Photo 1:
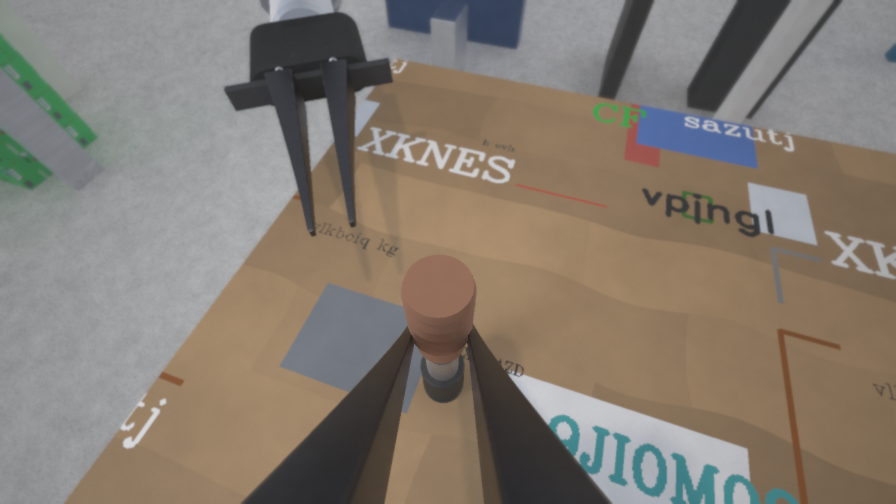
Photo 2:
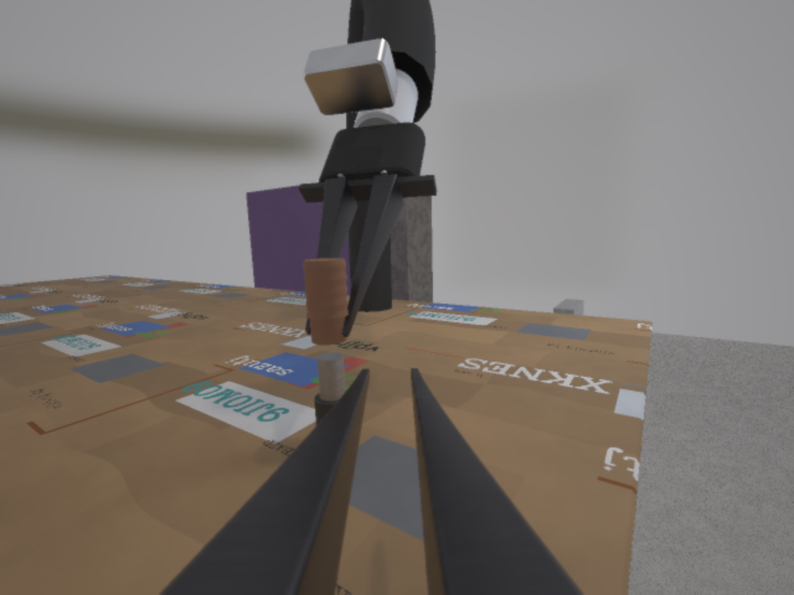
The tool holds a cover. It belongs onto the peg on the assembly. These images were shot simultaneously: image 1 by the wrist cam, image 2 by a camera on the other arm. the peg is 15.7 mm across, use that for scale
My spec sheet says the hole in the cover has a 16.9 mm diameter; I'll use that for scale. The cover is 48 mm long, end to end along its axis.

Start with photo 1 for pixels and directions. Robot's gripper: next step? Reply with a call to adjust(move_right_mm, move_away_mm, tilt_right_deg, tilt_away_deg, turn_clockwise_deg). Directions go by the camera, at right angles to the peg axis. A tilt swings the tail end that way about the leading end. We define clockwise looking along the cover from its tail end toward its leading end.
adjust(0.0, 0.0, 0, 0, 0)
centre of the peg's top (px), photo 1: (441, 347)
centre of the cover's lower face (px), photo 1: (441, 339)
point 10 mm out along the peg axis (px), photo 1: (441, 339)
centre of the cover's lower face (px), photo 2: (329, 340)
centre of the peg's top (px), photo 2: (330, 356)
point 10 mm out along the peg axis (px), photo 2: (329, 340)
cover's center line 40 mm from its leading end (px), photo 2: (325, 274)
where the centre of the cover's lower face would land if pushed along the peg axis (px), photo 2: (330, 356)
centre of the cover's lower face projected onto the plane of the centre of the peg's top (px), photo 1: (441, 347)
